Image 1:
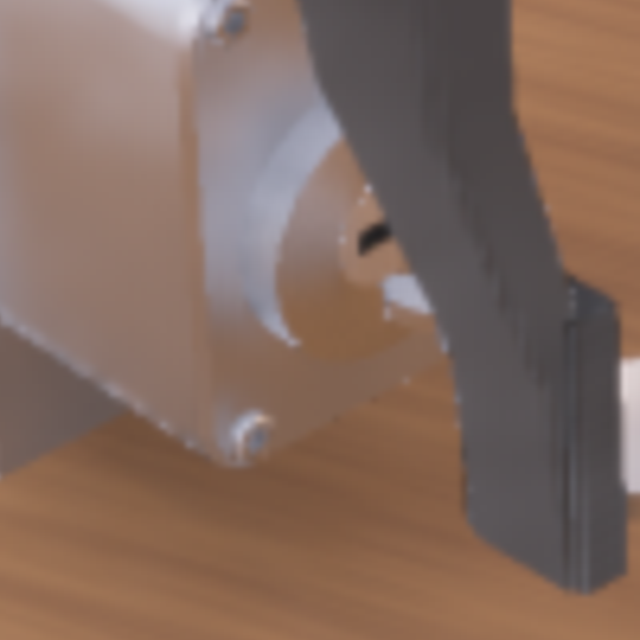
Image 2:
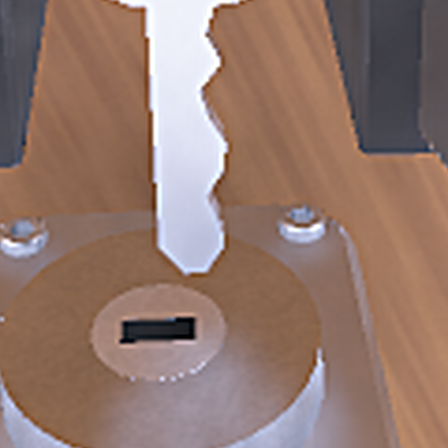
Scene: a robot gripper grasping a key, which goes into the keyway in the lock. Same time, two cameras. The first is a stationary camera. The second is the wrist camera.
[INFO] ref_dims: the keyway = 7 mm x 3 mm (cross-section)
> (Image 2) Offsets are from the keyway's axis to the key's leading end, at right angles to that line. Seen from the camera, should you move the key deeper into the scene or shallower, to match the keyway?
Shallower
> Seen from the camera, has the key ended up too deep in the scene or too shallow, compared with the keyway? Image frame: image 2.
Too deep
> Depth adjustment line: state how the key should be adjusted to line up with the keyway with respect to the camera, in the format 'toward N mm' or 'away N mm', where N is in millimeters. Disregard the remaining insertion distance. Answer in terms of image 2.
toward 3 mm
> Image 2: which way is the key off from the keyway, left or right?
right
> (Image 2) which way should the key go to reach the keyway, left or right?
left
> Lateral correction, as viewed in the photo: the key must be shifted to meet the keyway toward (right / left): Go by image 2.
Left
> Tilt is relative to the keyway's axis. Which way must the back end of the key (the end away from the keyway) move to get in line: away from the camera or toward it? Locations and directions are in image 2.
Away from the camera
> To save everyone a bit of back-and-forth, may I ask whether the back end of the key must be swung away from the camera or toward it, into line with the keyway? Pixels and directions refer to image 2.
Away
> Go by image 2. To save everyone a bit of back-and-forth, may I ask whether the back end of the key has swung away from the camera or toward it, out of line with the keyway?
Toward
